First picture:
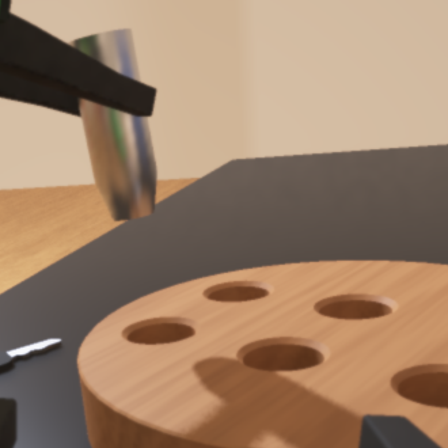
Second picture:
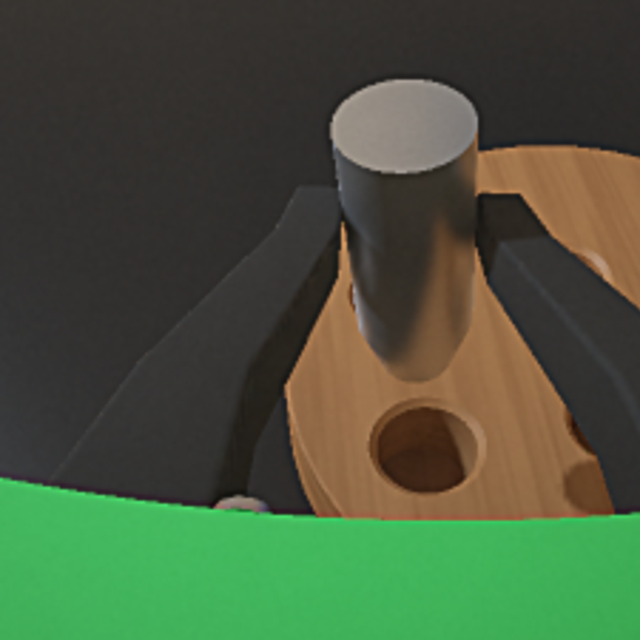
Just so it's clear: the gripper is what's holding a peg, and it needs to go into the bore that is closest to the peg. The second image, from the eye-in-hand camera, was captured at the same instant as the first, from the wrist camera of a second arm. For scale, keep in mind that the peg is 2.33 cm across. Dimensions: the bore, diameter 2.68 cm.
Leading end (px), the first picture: [133, 215]
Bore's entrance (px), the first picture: [160, 330]
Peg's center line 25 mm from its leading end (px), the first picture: [120, 148]
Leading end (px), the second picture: [416, 352]
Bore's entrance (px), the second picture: [428, 445]
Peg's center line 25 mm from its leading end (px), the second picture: [413, 279]
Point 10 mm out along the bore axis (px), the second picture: [431, 426]
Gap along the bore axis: 45 mm
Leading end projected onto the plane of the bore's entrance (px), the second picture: [404, 452]
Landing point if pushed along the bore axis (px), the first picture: [145, 328]
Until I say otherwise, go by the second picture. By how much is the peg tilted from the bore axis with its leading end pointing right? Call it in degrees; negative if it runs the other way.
5
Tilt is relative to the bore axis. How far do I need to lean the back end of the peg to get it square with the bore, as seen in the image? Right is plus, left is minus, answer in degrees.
5°
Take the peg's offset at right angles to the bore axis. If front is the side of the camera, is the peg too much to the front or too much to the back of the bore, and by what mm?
Too much to the front, 3 mm.
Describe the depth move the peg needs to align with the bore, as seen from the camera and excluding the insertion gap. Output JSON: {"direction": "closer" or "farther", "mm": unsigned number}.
{"direction": "farther", "mm": 3}
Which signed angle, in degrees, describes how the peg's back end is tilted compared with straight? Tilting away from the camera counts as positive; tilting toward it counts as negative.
-3°
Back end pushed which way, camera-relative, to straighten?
Away from the camera.
